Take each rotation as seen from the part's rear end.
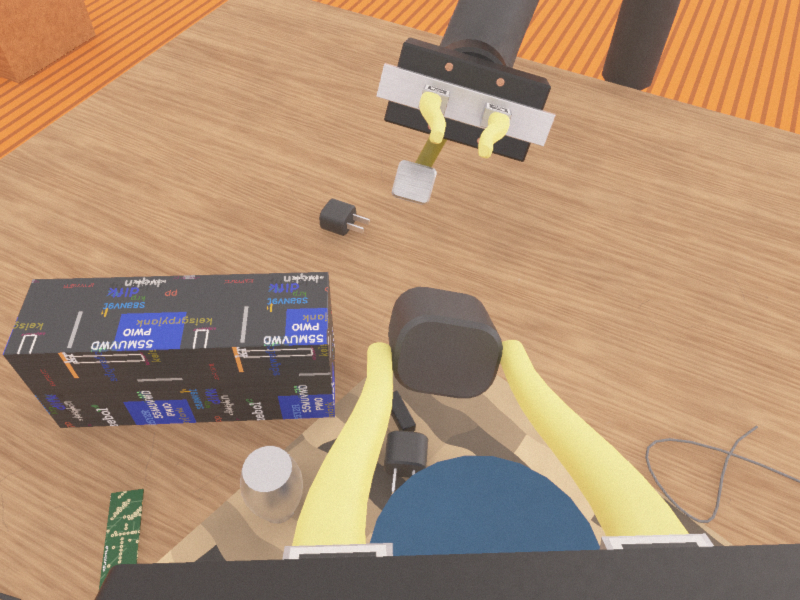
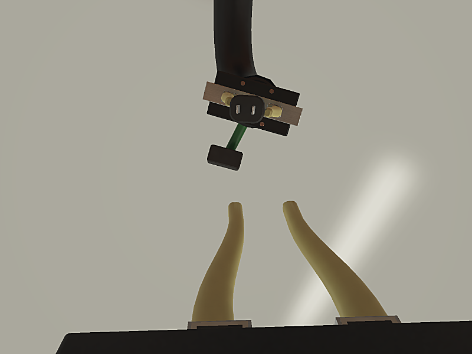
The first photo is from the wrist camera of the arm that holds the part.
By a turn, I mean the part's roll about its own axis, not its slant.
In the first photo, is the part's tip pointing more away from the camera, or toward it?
away
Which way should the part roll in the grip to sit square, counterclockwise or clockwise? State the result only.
counterclockwise
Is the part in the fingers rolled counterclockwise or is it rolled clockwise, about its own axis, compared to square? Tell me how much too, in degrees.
12.1° clockwise
